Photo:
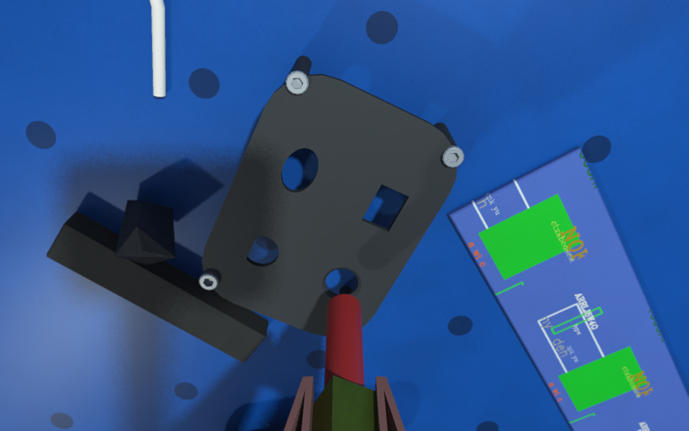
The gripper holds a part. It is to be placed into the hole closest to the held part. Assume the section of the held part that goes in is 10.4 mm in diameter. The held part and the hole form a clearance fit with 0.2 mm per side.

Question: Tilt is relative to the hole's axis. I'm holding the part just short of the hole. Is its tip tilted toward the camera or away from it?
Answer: Toward the camera.
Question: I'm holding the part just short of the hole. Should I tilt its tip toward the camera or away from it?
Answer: Away from the camera.
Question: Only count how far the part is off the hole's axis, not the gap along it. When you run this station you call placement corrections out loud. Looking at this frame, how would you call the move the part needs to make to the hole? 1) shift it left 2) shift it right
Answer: 1
